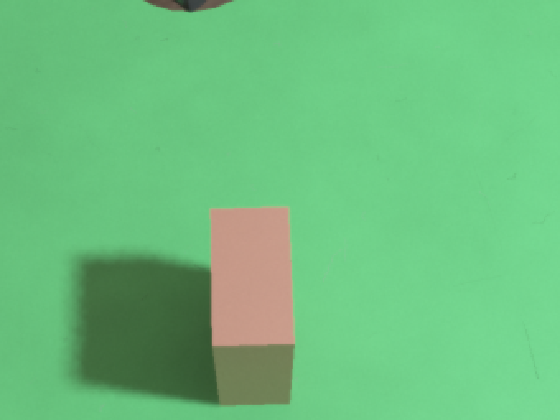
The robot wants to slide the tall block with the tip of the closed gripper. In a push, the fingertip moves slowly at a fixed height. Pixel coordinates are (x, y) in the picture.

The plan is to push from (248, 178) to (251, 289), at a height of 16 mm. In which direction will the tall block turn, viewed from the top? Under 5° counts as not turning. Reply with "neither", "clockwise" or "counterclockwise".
neither
